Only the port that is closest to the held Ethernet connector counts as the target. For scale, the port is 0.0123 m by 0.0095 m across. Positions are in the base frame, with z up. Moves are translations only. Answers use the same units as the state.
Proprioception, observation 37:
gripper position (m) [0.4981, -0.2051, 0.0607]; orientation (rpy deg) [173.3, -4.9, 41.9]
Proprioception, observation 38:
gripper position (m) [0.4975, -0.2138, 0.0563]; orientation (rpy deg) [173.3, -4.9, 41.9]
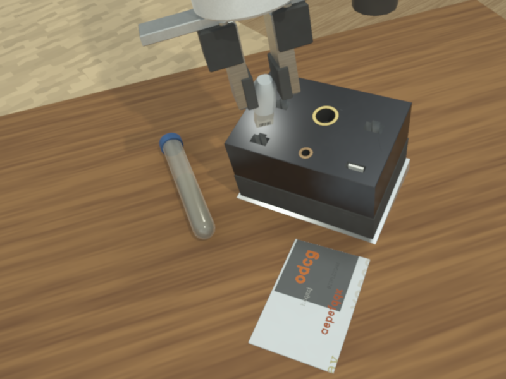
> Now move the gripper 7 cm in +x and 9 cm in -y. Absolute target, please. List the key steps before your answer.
Now at [0.4975, -0.2138, 0.0563]
Move by [0.0700, -0.0900, 0.0000]
x: 0.4975 + 0.0700 = 0.5675
y: -0.2138 - 0.0900 = -0.3038
z: 0.0563 + 0.0000 = 0.0563
Final answer: [0.5675, -0.3038, 0.0563]
